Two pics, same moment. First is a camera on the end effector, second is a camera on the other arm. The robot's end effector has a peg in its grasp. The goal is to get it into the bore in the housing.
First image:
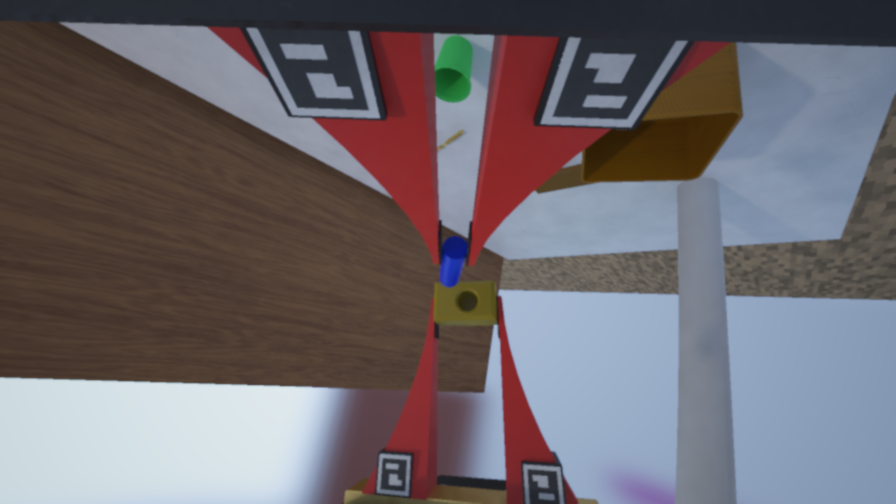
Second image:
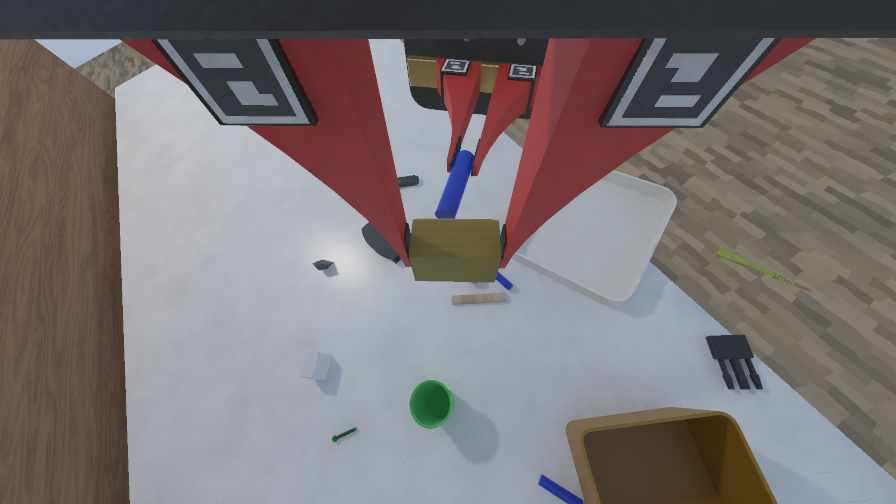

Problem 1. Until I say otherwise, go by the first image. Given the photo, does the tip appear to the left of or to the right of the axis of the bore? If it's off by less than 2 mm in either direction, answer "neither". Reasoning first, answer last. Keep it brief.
Tip at [449, 277], bore at [467, 300]
Gap along the axis ≈ 13.1 mm
Pushed straight in, it lands at [454, 285]
Its miss has a component of 12.7 px to the left
Scale that way ≈ 1.86 px/mm
Offset = 12.7 / 1.86 = 6.8 mm
Answer: Left

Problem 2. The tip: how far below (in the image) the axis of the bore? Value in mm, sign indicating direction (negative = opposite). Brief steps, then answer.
Tip at [449, 277], bore at [467, 300]
Gap along the axis ≈ 13.1 mm
Pushed straight in, it lands at [454, 285]
Its miss has a component of 15.7 px toward the top of the picture
Scale that way ≈ 1.83 px/mm
Offset = 15.7 / 1.83 = 8.6 mm
Answer: -8.6

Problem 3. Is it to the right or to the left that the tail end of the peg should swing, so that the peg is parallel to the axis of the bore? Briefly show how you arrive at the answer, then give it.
Tip at [449, 277]
30 mm back along its center line: [453, 256]
If it were straight, that would be at [435, 255]
The difference has a component of 18.1 px to the right
At about 2.4 px/mm, that's 18.1 / 2.4 = 7.5 mm
Its tail end leans asin(7.5 / 30) = 14° that way, so its tip points to the left
Answer: Left
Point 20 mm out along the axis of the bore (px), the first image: [461, 290]
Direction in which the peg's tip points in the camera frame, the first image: [-0.05, 0.38, 0.92]
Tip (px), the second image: [444, 216]
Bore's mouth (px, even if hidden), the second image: [460, 230]
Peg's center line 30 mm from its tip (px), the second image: [461, 169]
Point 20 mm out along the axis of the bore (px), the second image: [460, 192]
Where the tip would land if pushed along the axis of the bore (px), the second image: [443, 240]

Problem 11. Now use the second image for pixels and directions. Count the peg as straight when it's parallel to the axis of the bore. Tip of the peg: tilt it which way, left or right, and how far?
15° to the right

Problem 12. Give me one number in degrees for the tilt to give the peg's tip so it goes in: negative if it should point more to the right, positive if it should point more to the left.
-15°
